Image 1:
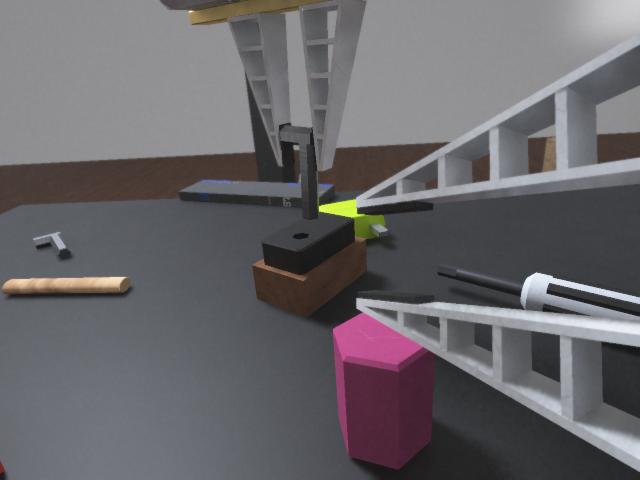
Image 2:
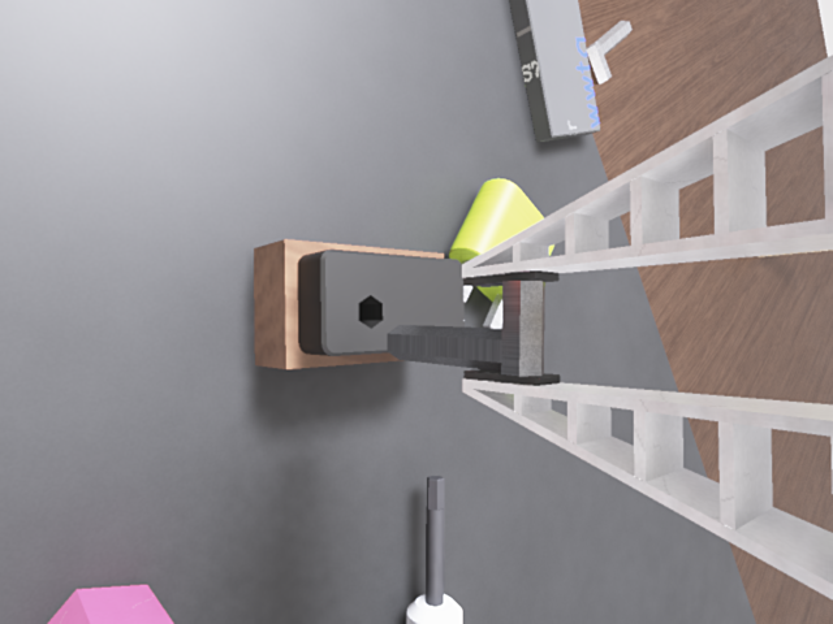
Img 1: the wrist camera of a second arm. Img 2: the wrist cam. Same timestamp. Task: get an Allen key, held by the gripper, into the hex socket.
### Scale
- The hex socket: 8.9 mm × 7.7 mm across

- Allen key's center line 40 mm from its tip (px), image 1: [307, 132]
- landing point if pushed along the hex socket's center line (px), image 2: [371, 341]
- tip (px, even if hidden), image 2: [397, 342]
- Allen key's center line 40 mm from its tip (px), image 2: [531, 352]
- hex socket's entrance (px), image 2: [370, 311]
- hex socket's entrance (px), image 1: [300, 236]
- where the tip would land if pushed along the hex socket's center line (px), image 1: [312, 238]
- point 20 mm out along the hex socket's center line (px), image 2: [420, 309]

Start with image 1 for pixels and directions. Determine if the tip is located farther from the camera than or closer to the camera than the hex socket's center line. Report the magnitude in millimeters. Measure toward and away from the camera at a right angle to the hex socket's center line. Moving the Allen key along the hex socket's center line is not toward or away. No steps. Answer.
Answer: closer, 5.0 mm
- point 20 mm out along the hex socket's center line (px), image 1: [297, 198]
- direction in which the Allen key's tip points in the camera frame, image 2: [-0.65, 0.00, 0.76]
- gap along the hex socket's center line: 11.4 mm
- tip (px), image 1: [311, 217]

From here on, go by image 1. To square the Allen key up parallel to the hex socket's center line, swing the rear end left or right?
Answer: left

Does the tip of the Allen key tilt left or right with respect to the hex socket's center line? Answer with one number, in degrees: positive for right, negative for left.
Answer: -2

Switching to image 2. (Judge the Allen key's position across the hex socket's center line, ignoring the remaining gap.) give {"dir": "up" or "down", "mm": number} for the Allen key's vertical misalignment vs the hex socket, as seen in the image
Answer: {"dir": "down", "mm": 7.7}

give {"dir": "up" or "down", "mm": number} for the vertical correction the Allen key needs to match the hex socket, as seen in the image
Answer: {"dir": "up", "mm": 7.7}
